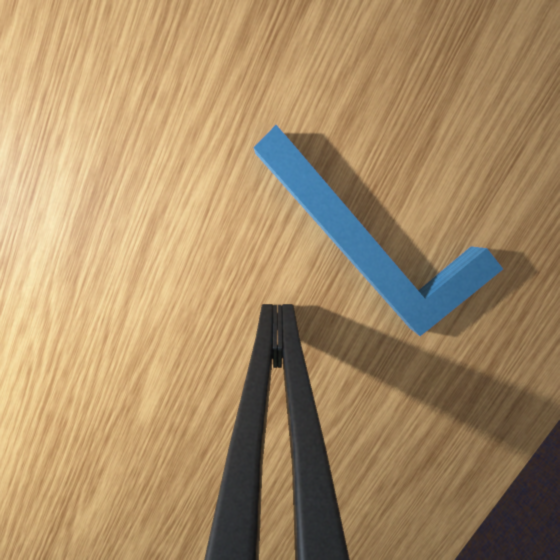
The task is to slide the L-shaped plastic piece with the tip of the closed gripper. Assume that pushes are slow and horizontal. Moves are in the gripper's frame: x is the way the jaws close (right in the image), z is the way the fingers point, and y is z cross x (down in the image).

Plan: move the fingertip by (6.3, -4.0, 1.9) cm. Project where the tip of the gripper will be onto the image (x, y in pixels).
(385, 242)

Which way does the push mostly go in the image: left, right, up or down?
right

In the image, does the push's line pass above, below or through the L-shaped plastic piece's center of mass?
Through it

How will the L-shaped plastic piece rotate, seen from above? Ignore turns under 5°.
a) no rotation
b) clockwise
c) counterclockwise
a
